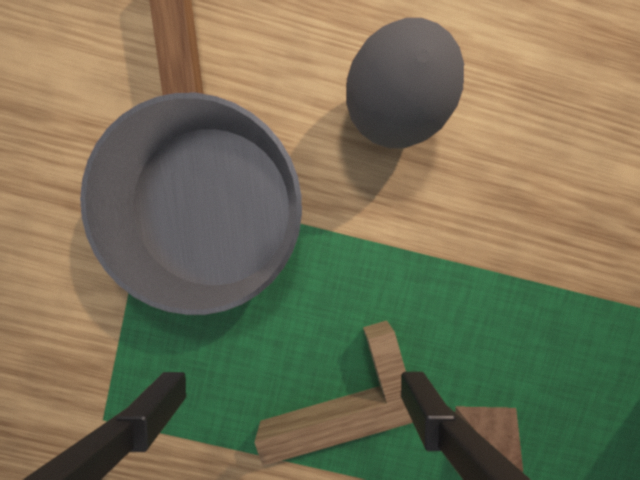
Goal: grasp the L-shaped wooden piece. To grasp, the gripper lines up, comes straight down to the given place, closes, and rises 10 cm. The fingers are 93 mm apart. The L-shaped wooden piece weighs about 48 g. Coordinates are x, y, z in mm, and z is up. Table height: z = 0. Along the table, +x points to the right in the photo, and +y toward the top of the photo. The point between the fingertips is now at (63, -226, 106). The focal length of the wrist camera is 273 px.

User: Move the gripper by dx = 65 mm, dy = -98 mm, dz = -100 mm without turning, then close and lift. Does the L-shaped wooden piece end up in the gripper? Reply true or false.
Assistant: false

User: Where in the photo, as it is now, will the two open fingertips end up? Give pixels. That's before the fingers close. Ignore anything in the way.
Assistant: (328, 425) and (439, 424)

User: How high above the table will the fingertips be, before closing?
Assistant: 6 mm
